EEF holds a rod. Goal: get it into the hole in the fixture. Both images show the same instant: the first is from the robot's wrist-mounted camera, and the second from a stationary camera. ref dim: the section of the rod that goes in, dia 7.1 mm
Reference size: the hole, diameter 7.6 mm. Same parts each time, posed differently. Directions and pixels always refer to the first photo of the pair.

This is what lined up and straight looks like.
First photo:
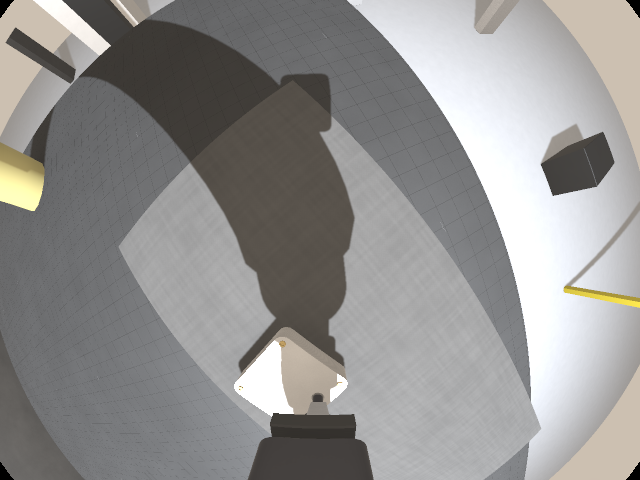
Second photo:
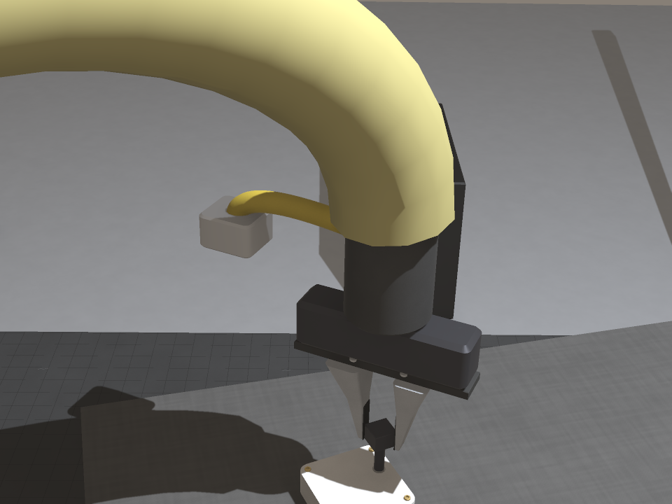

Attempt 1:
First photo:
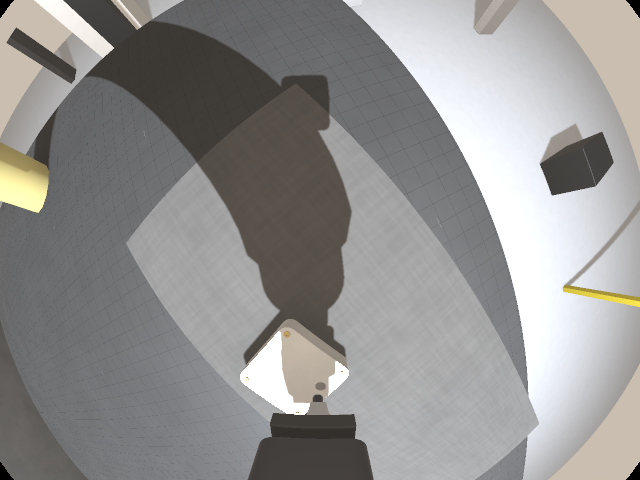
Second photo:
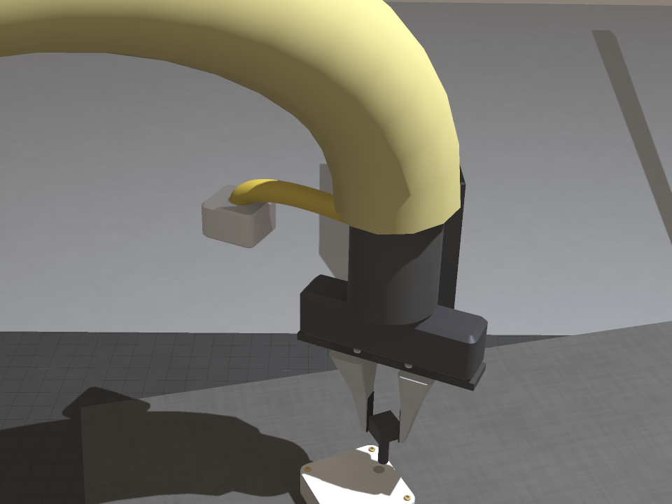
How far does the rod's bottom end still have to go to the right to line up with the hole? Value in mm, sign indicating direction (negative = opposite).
1.6

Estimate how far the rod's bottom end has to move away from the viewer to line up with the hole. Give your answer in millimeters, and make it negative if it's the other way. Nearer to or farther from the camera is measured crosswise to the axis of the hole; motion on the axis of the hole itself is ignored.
-3.4
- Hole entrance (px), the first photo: (320, 386)
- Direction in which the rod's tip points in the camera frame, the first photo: [0.01, 0.01, 1.00]
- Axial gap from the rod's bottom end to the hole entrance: 9.9 mm
